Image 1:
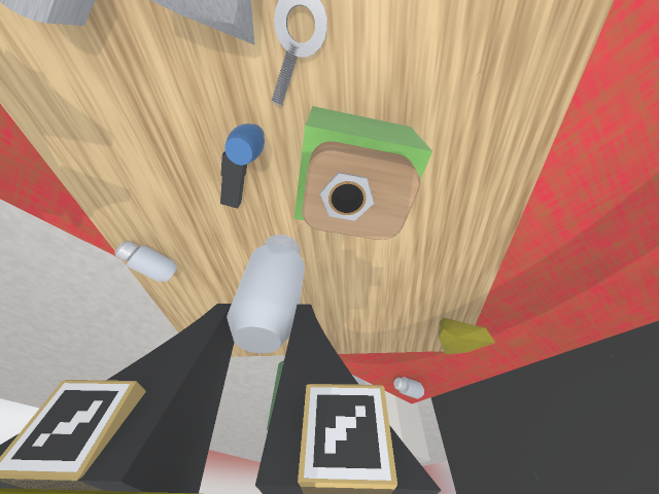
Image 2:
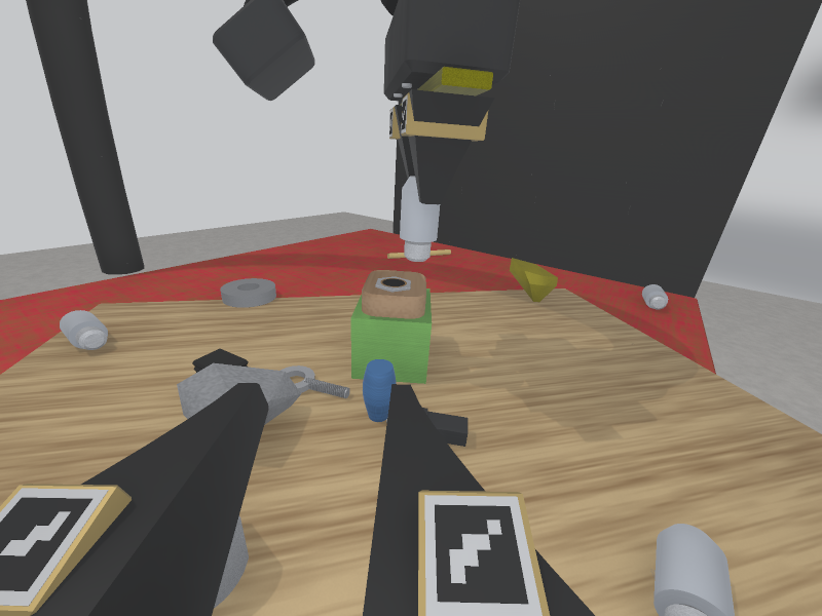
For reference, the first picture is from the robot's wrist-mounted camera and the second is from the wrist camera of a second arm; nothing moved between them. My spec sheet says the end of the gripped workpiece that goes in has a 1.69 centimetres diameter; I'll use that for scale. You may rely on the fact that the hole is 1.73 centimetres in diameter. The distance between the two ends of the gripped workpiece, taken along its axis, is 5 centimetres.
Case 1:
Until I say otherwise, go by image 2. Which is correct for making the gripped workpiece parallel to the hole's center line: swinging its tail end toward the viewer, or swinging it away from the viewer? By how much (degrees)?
0.0 deg
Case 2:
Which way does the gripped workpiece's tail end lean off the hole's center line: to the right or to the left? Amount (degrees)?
0.0 deg
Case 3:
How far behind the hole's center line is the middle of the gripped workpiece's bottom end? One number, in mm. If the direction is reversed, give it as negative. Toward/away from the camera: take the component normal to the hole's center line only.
-29.3
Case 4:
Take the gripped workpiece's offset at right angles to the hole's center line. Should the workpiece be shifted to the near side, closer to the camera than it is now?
No
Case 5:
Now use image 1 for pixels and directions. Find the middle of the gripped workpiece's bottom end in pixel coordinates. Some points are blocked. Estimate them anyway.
(282, 245)
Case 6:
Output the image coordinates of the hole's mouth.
(347, 198)
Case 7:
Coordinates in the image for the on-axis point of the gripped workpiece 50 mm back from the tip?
(257, 340)
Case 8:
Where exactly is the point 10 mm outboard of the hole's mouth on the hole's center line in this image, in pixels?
(347, 208)
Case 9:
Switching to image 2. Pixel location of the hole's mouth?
(393, 282)
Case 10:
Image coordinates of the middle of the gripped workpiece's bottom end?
(416, 259)
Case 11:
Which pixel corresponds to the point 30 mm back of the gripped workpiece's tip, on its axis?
(420, 212)
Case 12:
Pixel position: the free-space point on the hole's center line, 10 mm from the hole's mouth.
(394, 270)
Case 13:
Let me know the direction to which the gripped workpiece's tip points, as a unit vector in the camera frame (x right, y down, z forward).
[-0.06, 0.91, 0.41]
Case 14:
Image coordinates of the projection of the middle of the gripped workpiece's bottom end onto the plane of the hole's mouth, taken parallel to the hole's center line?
(413, 298)
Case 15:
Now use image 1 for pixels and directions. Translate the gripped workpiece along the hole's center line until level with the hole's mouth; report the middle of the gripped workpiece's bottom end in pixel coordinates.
(290, 215)
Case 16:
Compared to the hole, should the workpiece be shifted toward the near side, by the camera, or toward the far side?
Toward the near side, 14.4 mm.
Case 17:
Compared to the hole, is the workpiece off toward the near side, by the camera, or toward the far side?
Toward the far side, 14.4 mm.
